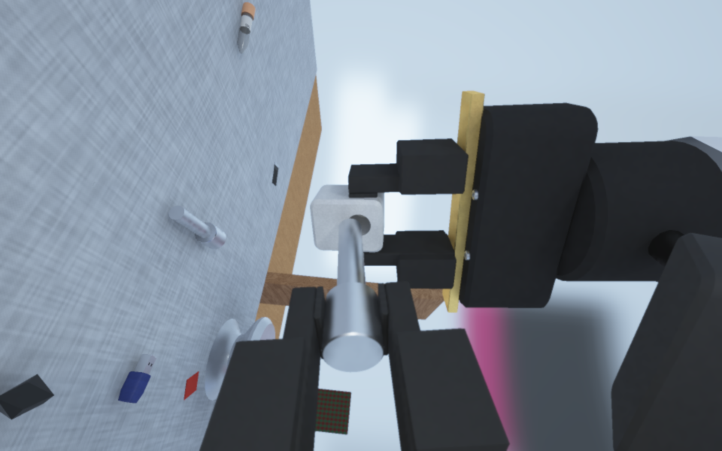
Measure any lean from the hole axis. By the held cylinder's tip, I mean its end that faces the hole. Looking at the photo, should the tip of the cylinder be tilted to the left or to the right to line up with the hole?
To the right.

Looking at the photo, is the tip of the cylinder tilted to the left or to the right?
To the left.

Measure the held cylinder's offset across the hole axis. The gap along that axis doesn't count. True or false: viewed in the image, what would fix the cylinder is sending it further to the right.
True

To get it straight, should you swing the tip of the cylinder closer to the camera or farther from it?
farther

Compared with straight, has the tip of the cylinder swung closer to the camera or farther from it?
closer

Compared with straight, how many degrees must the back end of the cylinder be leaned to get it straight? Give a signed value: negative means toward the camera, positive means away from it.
-3°

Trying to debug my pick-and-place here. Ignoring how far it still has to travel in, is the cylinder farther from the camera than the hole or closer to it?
Farther

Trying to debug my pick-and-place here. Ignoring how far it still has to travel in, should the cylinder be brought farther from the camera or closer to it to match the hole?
Closer

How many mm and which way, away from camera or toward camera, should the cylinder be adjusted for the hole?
2 mm toward the camera.
